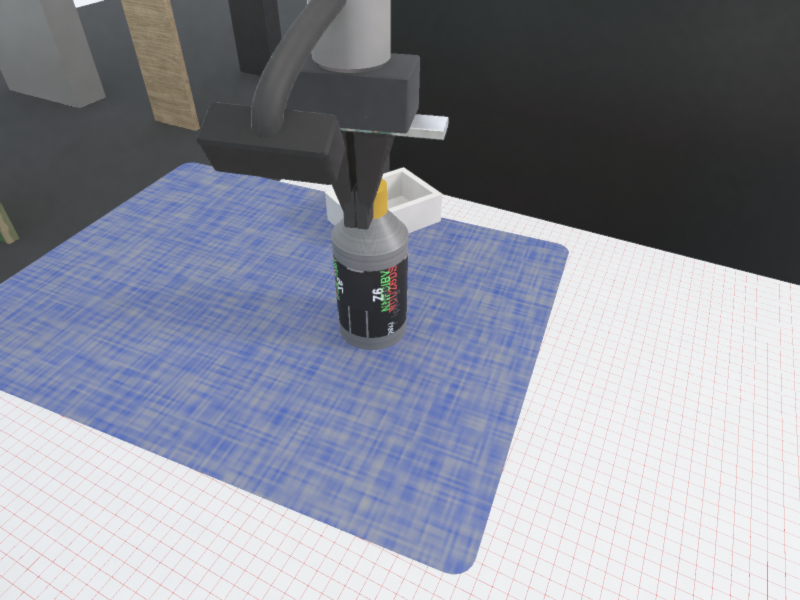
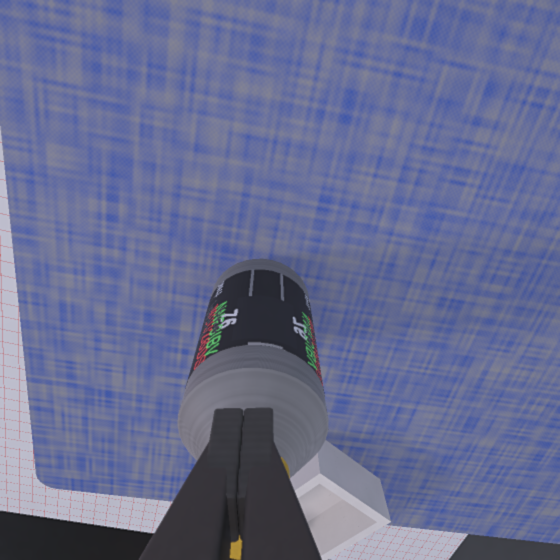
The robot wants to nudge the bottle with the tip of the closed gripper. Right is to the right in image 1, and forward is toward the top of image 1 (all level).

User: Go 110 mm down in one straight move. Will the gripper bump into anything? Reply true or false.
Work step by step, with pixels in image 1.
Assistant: Path of the gripper's tip: (359, 221) to (364, 332)
Height above the table: 132 mm to 22 mm
After 21 mm, a finger hits the bottle at (365, 238).
Answer: true
